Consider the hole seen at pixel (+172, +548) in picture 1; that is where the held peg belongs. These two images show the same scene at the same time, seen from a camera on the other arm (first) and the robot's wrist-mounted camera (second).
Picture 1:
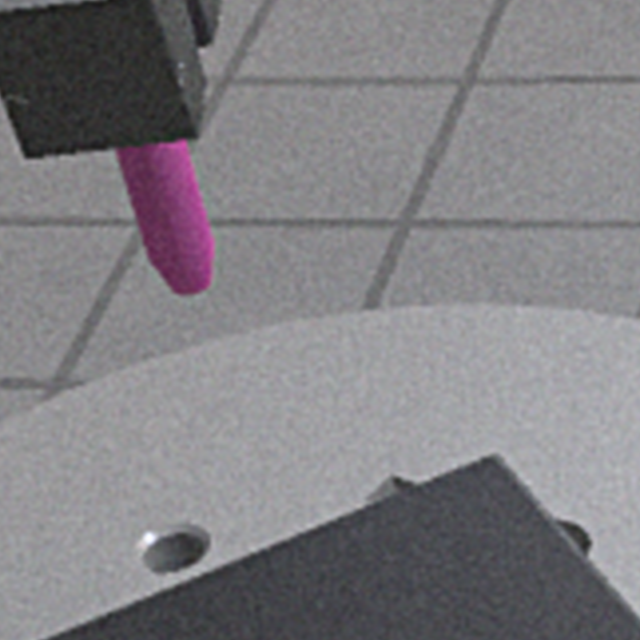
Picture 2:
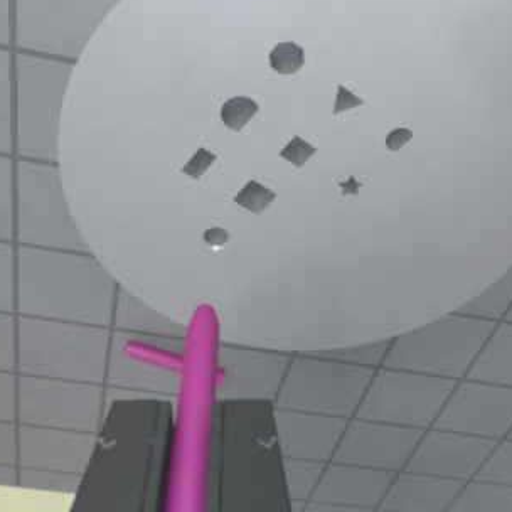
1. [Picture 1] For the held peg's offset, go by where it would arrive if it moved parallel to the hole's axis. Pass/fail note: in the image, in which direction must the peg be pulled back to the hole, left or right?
Left
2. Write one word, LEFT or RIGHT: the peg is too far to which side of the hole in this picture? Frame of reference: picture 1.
RIGHT
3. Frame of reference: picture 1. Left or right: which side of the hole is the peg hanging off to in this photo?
right
